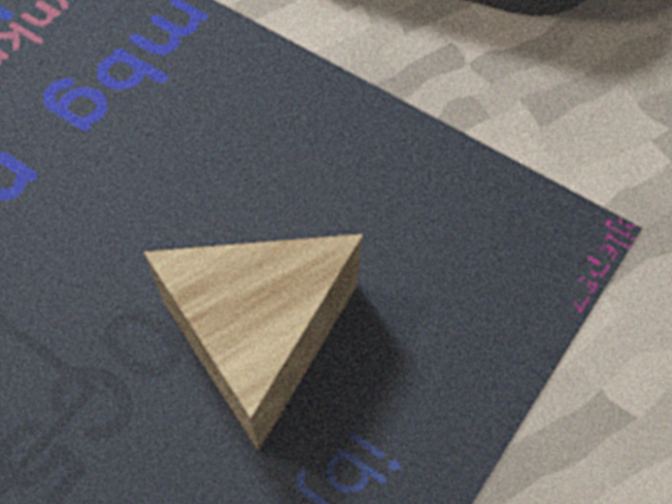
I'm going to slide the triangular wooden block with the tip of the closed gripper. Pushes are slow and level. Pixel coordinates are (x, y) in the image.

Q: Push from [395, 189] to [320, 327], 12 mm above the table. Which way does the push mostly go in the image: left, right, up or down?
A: down

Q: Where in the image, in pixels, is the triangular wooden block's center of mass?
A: [256, 320]

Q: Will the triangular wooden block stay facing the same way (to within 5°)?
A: No.
